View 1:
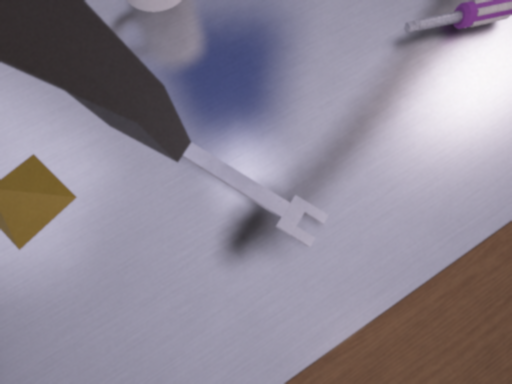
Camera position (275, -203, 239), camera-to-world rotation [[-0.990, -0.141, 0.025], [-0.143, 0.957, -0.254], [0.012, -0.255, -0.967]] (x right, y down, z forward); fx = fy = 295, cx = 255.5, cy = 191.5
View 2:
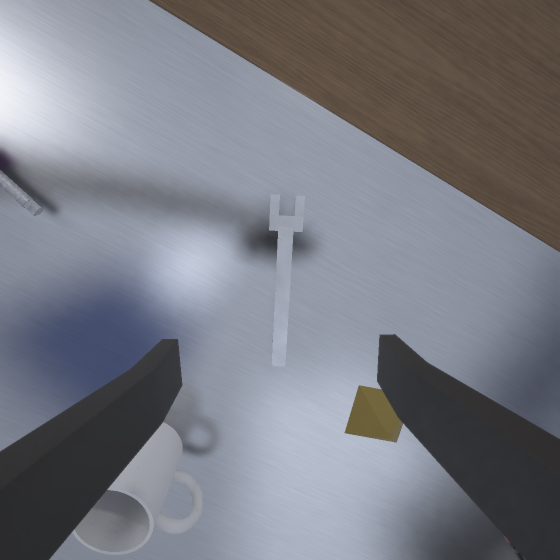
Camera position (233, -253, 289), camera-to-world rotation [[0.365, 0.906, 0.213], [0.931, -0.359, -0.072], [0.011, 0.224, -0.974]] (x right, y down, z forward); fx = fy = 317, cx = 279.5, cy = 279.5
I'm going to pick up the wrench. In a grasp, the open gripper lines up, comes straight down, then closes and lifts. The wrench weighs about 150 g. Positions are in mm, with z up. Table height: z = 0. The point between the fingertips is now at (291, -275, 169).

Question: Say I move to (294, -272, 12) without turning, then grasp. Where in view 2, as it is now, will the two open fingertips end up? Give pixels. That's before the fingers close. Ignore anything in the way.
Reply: (236, 280) and (327, 278)

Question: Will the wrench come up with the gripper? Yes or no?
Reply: No
